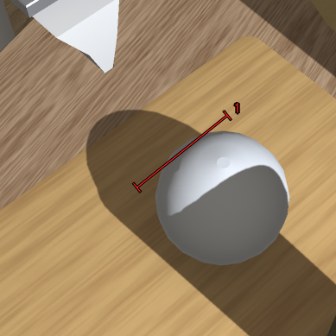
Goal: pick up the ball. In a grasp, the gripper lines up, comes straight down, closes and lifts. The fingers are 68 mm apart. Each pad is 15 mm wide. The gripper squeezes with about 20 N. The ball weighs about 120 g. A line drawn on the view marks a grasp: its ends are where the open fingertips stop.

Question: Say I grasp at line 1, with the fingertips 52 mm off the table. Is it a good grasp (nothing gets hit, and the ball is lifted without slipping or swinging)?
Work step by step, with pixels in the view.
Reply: Open fingertips: (136, 187) and (227, 115)
Way in: clear.
The fingers overlap it by 14 mm from their tips.
They meet a corner or a slope.
That's too steep for friction to hold.
Answer: No.
